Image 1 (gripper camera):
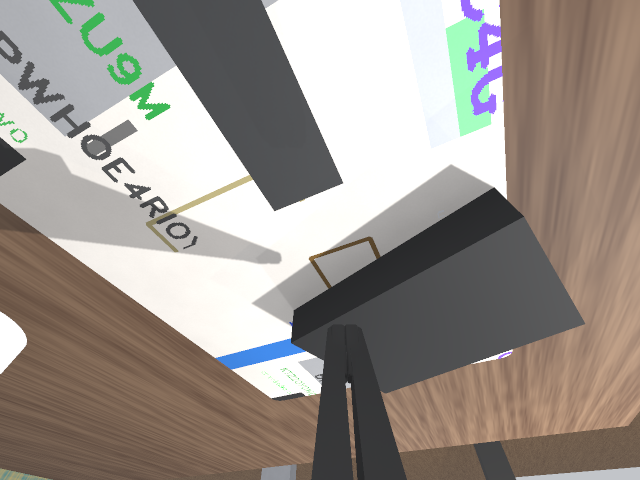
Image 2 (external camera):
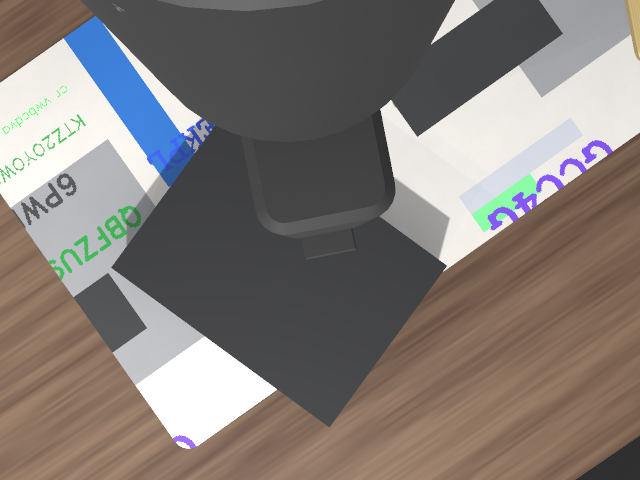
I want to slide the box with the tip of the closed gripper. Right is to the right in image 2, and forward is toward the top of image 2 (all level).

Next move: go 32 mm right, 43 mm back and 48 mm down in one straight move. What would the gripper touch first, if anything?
The box
